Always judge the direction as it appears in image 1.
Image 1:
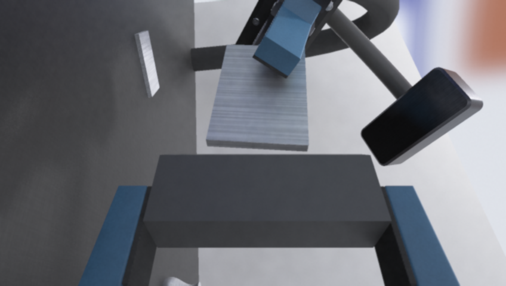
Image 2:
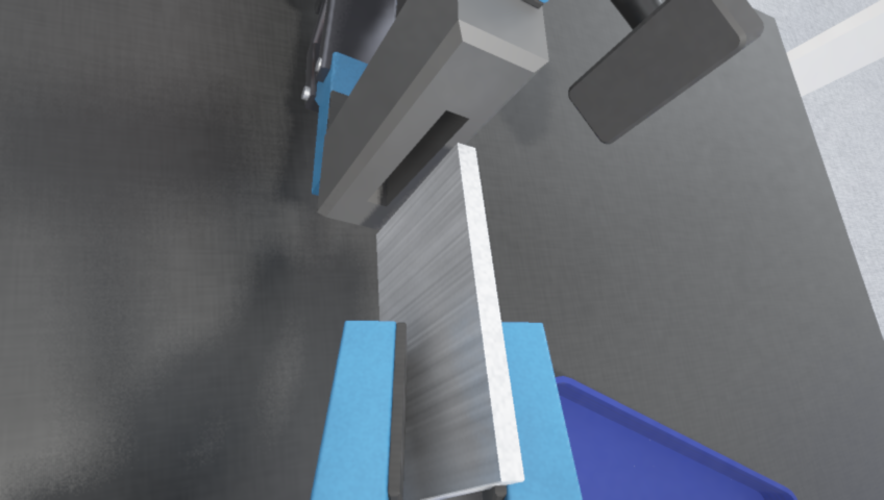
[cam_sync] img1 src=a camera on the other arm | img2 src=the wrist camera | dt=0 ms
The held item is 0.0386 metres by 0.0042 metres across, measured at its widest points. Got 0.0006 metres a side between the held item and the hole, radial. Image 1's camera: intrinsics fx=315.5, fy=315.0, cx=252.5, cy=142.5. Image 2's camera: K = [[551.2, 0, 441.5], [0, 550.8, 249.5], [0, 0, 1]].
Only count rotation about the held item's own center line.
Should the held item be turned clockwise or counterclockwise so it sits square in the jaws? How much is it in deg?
28.0° clockwise
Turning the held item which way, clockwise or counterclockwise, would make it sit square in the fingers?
clockwise
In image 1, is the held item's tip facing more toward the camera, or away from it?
toward
